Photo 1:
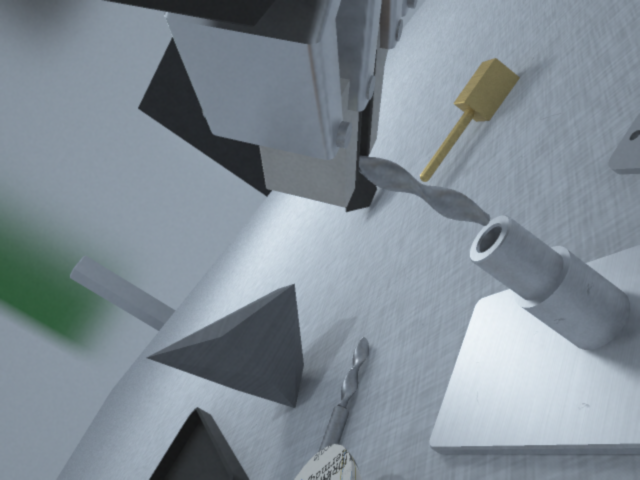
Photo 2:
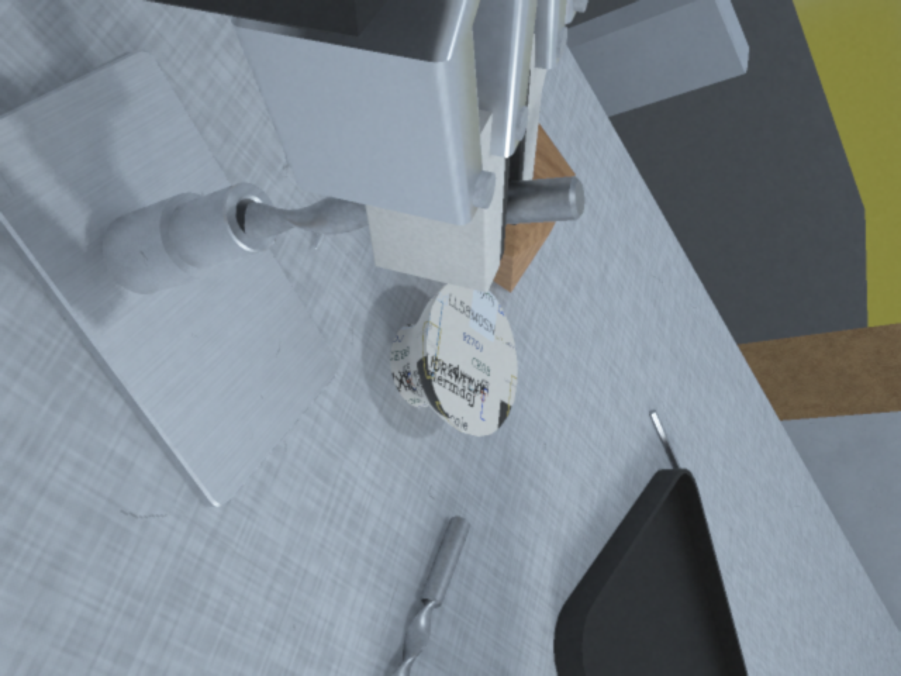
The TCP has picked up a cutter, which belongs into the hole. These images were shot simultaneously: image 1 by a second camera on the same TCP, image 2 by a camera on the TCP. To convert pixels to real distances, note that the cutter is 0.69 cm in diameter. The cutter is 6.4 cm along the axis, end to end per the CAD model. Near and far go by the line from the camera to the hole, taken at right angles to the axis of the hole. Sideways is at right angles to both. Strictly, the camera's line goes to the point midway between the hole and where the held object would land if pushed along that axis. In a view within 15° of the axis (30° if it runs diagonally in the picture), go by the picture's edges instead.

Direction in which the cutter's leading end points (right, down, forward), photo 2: [-0.91, 0.00, 0.41]

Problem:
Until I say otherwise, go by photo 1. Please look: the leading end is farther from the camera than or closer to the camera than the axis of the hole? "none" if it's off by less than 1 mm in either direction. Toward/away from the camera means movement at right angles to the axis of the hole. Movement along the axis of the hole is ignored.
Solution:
Farther

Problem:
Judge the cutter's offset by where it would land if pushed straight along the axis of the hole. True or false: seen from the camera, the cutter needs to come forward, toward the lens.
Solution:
True

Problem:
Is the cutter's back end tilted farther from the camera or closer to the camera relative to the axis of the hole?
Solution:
Farther
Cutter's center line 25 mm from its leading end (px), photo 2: (364, 212)
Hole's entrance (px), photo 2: (252, 217)
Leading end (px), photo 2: (249, 220)
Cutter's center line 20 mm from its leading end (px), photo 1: (410, 185)
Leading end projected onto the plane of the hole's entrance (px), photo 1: (494, 225)
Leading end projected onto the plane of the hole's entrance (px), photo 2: (240, 223)
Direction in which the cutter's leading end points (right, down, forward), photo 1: [0.91, 0.41, 0.05]
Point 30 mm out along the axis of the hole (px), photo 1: (390, 165)
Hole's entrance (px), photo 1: (488, 238)

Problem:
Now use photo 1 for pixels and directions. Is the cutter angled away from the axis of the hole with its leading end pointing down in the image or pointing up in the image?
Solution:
Up

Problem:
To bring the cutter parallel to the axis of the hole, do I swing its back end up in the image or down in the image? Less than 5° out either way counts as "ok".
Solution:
Up
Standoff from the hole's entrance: 3 mm
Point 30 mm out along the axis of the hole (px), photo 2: (368, 179)
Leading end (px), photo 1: (485, 219)

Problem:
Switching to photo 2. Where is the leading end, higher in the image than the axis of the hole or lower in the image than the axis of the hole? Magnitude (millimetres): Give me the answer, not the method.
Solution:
1 mm lower

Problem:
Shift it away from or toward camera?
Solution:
Away

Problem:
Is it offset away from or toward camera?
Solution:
Toward
